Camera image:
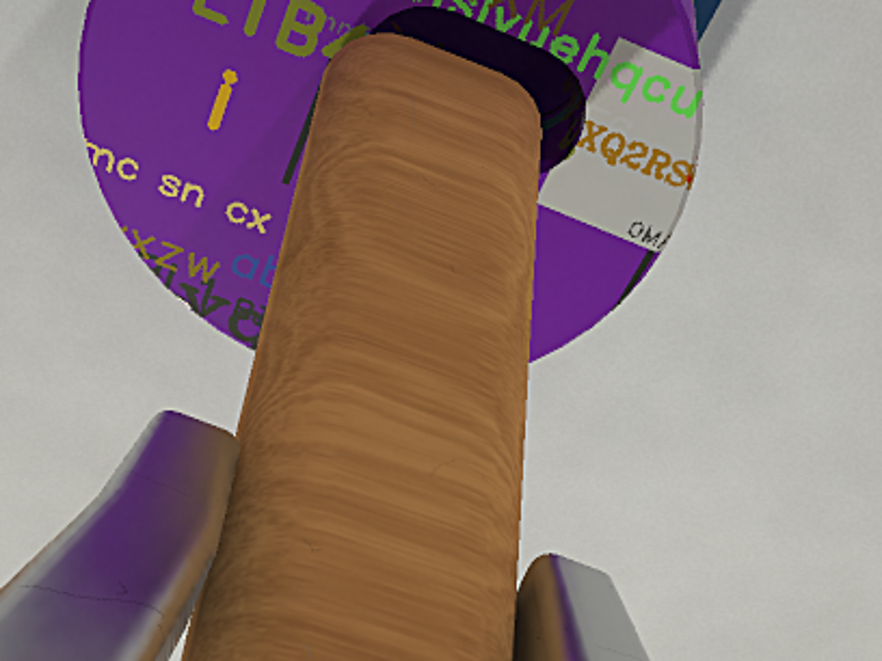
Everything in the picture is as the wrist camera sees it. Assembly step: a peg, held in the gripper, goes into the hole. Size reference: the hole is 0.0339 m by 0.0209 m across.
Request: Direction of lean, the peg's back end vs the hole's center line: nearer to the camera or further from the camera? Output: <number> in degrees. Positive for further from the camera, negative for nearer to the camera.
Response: +6
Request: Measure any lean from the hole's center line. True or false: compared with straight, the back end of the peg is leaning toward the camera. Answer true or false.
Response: false
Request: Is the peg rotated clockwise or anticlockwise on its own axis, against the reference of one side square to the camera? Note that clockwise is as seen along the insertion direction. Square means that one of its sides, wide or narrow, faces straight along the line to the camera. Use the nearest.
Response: clockwise
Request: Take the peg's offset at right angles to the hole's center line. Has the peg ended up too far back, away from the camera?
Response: Yes
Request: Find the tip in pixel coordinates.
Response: [430, 112]
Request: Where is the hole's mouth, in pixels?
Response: [470, 95]
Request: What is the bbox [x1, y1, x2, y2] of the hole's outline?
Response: [357, 6, 585, 179]
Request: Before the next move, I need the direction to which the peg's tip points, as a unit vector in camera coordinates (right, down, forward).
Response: [0.11, -0.72, 0.69]
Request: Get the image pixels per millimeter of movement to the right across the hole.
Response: 7.0
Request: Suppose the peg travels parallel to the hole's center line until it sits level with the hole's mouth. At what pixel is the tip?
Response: [431, 108]
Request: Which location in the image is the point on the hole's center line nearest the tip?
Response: [470, 100]
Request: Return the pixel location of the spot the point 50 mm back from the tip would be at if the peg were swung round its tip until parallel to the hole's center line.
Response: [392, 298]
